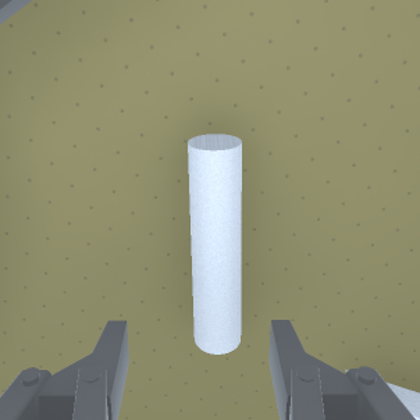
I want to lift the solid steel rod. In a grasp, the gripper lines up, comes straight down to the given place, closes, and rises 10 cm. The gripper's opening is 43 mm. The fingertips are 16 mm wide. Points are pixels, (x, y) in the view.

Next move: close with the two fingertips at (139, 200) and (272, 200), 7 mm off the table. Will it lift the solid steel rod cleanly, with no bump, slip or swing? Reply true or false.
true
